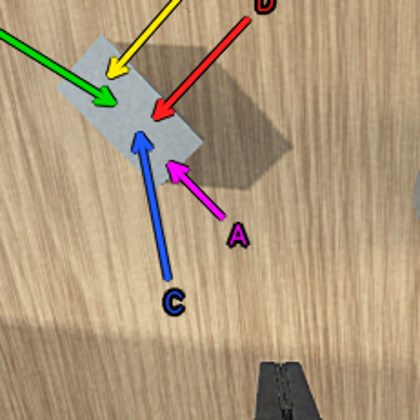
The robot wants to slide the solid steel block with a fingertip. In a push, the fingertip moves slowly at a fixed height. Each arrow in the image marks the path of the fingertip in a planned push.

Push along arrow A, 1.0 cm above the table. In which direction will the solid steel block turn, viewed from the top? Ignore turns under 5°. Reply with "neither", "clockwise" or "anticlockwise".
neither
